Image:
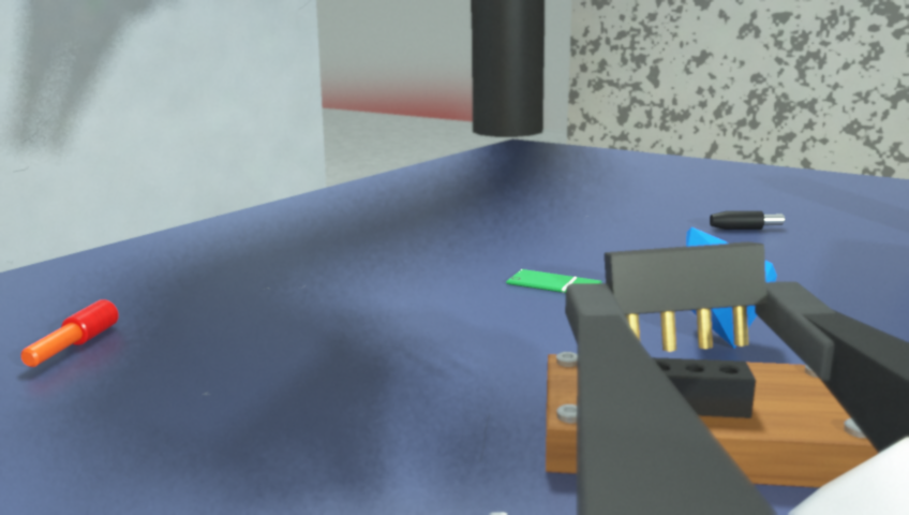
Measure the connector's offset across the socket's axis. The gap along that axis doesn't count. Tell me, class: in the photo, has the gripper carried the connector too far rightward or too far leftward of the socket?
It has carried it too far rightward.
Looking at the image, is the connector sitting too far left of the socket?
No
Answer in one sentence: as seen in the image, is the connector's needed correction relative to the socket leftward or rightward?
Its needed correction is leftward.
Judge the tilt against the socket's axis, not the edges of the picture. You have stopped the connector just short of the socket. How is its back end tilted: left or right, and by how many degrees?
Left, 8°
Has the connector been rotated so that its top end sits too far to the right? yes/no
no
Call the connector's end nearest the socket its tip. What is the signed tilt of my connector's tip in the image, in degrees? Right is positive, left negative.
8°
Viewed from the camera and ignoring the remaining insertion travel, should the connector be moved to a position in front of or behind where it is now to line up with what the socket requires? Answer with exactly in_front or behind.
behind
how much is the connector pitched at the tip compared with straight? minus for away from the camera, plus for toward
+12°
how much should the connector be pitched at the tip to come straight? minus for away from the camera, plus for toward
-12°
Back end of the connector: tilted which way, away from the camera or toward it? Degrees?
Away from the camera, 12°
